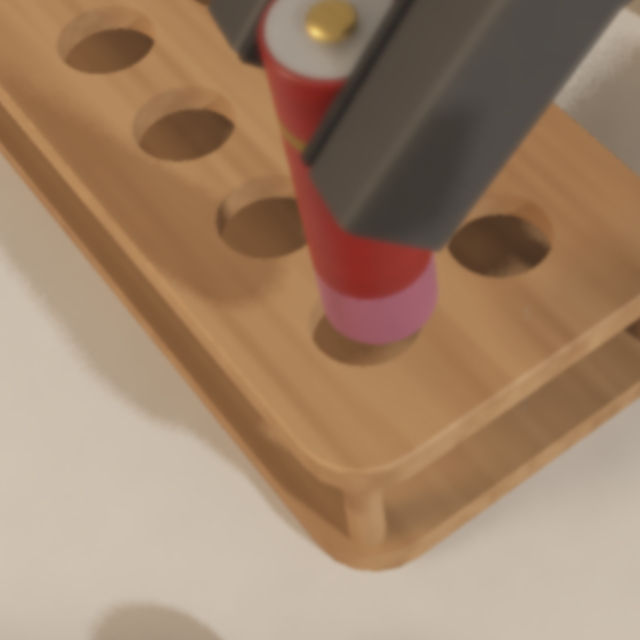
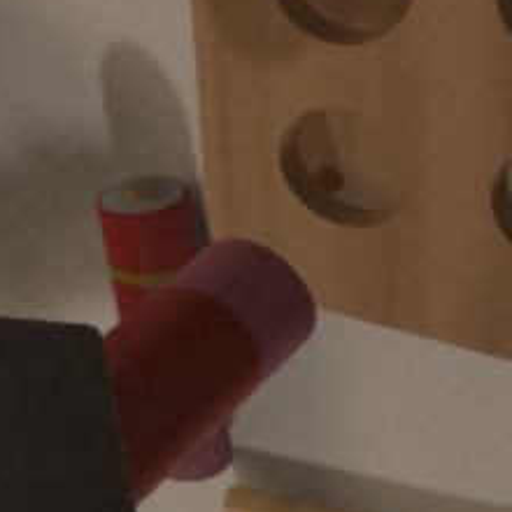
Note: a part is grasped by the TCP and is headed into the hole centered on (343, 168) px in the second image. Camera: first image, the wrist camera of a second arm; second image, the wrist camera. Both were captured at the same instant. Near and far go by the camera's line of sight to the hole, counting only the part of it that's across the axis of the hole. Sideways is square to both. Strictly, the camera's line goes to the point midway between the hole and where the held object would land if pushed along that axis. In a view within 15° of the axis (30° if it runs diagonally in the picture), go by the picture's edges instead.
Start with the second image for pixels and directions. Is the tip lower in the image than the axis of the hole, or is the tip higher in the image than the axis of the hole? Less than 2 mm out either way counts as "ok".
Lower
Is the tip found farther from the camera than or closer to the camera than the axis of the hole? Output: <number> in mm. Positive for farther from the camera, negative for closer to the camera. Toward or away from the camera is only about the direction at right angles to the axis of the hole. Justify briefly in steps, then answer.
The second image: tip at [257, 291], hole at [343, 168]
The first image: tip at [380, 294], hole at [365, 318]
Let g be the gap along the axis, d the offset away from the second image's camera, and s the offset downward in the second image
s ≈ 3.1 mm
In the second image it looks 16.2 mm out along the axis: 0.59 g + 0.81 d - 0.01 s = 16.2
In the first image it looks 2.8 mm out along the axis: 0.59 g - 0.8 d - 0.1 s = 2.8
Solving: g = 16.3 mm, d = 8.1 mm
=> +8.1
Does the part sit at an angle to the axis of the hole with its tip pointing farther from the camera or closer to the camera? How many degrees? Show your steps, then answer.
If it were straight, the part would be seen about 42° from end-on
It's seen about 48° from end-on
Its rear end leans 48 - 42 = 6° farther from the camera, so its tip points closer to the camera
=> Closer, 6°
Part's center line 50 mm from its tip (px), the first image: [332, 25]
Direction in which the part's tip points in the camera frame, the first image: [0.02, 0.54, 0.84]
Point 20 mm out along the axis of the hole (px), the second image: [259, 247]
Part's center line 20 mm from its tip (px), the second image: [149, 389]
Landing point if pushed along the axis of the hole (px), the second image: [323, 226]
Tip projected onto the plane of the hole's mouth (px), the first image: [388, 369]
